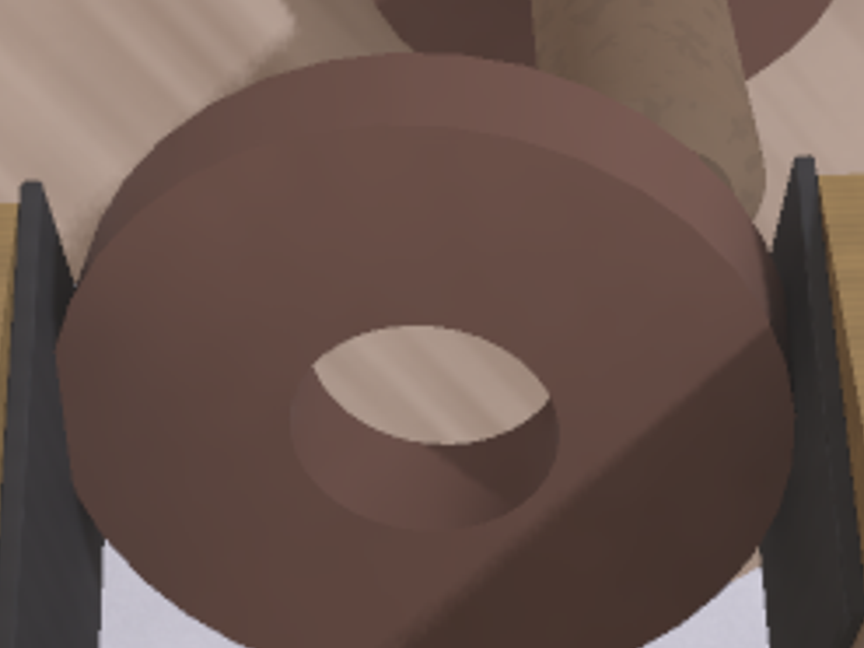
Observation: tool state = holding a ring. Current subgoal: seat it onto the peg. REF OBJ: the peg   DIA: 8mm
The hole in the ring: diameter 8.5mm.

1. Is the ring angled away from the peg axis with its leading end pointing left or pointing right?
right

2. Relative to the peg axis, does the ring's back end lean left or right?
left

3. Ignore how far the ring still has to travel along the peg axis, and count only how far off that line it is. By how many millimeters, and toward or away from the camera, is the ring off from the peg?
1.2 mm toward the camera.

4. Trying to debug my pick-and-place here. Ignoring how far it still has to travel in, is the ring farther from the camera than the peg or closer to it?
Closer

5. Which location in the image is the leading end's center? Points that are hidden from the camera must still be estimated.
x=437, y=346

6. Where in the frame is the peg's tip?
x=662, y=207

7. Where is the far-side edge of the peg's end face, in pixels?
x=666, y=265

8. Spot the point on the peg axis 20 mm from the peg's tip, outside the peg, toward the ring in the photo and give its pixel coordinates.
x=729, y=606

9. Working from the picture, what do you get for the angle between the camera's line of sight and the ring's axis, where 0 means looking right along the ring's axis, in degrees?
40 degrees

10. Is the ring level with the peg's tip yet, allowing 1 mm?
no

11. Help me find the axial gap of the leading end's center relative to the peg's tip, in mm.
8.0 mm

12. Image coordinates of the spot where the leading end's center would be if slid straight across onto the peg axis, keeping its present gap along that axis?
x=686, y=347

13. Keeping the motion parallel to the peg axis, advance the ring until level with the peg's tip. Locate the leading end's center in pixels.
x=432, y=204
